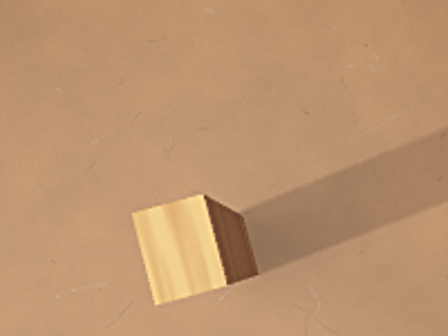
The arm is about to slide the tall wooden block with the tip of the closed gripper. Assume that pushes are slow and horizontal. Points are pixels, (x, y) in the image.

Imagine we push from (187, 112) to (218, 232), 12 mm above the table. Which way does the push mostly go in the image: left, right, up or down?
down

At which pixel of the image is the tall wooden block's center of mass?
(209, 250)

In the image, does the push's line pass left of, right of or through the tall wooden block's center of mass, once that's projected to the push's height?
Through it

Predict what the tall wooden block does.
It slides along with almost no turn.
